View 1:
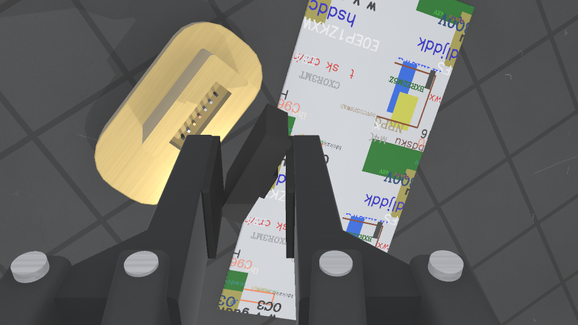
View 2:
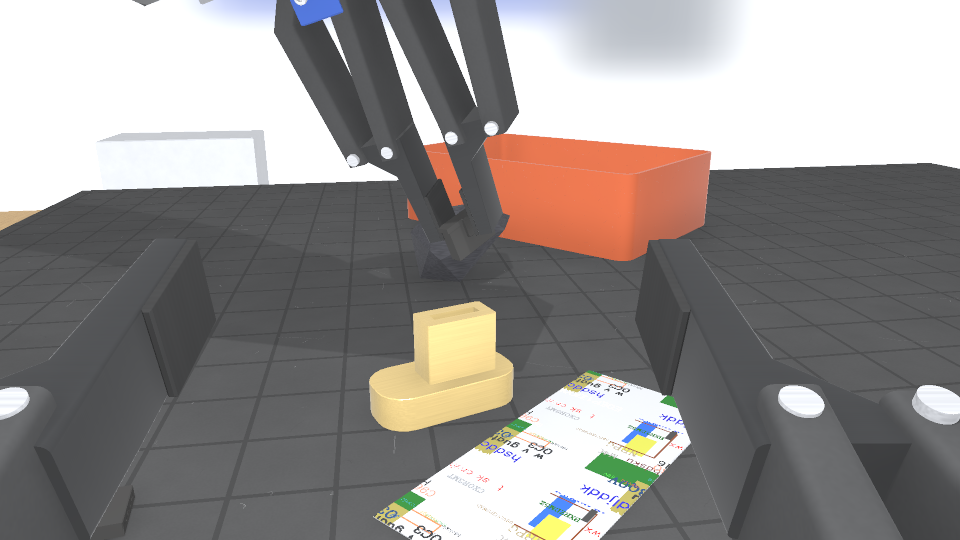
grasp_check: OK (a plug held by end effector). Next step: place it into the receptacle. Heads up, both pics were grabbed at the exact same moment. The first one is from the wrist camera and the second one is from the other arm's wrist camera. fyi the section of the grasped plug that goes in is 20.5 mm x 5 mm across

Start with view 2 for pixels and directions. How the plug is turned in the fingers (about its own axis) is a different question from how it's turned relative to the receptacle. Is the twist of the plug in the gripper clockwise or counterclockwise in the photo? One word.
clockwise
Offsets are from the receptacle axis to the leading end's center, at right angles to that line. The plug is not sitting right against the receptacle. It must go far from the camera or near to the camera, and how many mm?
Far from the camera, by 4 mm.
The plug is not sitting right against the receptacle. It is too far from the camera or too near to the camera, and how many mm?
Too near to the camera, by 4 mm.
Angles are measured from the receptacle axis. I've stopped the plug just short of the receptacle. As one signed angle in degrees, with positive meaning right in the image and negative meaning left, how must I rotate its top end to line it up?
19°
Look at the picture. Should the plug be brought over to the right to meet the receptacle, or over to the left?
left
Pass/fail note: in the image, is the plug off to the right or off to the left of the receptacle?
Off to the right
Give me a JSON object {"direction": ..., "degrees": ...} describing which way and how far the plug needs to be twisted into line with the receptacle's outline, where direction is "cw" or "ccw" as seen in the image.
{"direction": "cw", "degrees": 14}
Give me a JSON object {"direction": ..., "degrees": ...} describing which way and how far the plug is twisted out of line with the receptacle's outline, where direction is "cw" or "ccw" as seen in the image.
{"direction": "ccw", "degrees": 14}
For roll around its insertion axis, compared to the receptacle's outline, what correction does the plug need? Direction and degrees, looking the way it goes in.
Clockwise 14°
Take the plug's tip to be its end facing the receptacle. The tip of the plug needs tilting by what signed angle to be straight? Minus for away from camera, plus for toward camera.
+11°
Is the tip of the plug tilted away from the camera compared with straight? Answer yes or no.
yes
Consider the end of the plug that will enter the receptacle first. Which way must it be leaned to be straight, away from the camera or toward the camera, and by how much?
Toward the camera, 11°
